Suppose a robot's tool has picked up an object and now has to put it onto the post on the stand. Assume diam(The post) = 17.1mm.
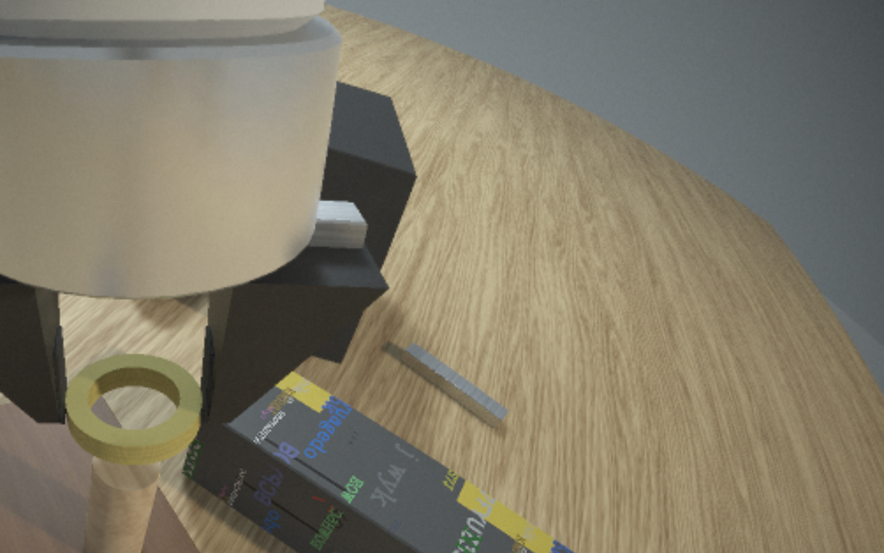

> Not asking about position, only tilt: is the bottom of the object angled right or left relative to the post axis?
Right
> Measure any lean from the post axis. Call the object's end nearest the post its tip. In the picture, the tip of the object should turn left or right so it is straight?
left
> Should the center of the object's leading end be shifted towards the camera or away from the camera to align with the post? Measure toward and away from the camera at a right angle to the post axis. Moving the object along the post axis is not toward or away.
Towards
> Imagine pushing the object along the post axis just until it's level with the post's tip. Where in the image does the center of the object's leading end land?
[126, 456]
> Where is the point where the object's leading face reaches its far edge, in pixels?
[141, 373]
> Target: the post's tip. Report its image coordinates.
[127, 462]
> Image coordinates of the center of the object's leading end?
[133, 416]
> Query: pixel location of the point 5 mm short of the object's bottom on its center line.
[133, 400]
